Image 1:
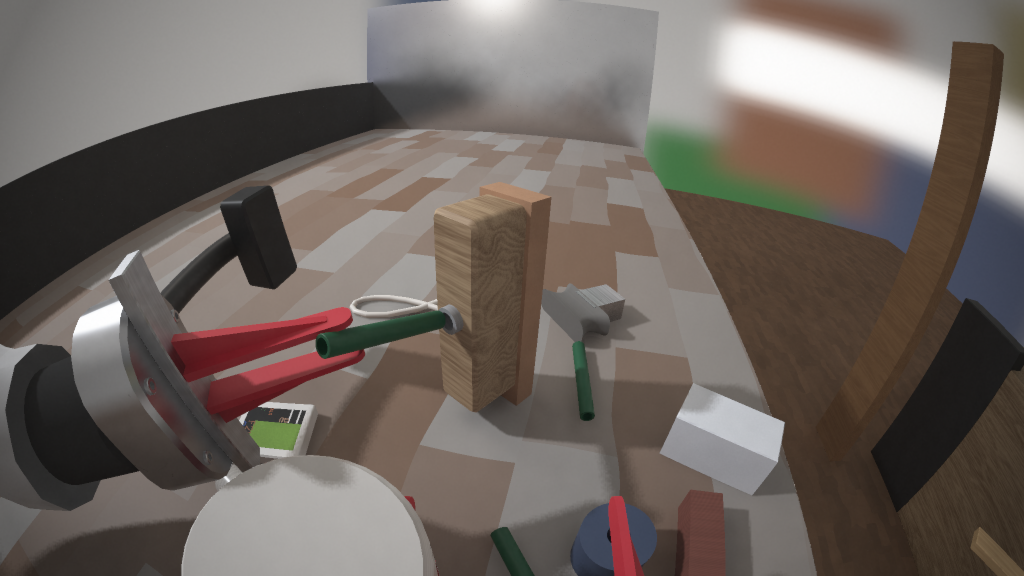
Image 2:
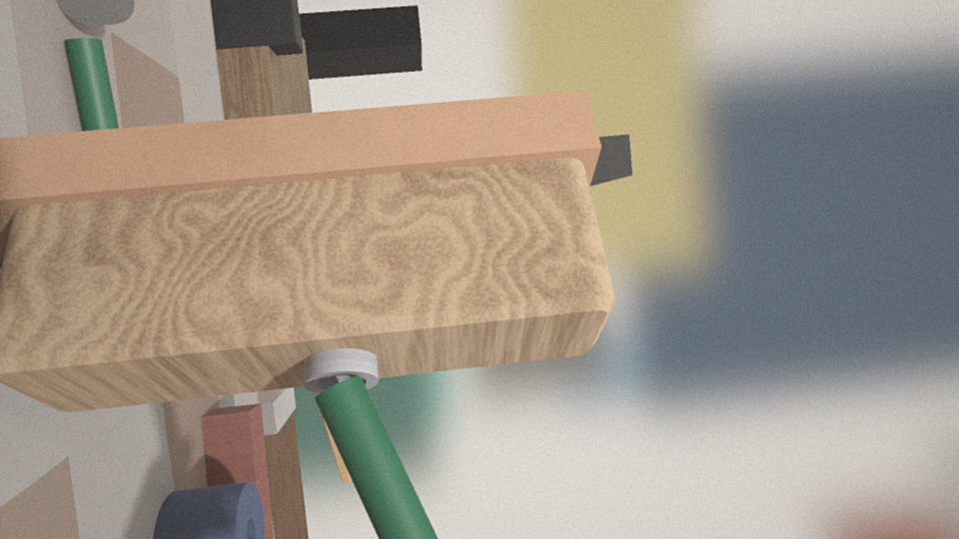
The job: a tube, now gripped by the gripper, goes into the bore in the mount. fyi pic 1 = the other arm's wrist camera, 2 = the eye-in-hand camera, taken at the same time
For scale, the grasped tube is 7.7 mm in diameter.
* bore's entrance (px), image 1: (446, 321)
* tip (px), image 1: (438, 319)
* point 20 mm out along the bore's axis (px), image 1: (406, 342)
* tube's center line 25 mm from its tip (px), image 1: (396, 329)
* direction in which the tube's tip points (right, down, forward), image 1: [0.45, -0.08, 0.89]
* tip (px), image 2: (337, 387)
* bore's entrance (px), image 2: (341, 383)
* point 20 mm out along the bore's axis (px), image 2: (345, 514)
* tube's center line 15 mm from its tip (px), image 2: (380, 477)
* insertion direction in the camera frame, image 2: [-0.12, -0.89, 0.45]
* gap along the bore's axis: 1.7 mm
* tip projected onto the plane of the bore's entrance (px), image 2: (337, 376)
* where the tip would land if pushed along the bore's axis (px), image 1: (441, 318)
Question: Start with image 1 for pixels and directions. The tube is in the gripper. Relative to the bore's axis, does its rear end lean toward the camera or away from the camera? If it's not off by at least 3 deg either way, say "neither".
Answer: toward
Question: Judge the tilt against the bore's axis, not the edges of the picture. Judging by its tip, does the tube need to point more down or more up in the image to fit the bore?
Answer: up
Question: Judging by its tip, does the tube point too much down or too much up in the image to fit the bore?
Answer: down
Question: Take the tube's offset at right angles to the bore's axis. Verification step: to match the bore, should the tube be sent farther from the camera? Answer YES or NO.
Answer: NO
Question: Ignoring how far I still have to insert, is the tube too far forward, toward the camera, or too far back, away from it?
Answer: It's too far back.
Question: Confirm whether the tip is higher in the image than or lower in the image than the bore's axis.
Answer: higher
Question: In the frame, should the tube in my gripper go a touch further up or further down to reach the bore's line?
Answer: down
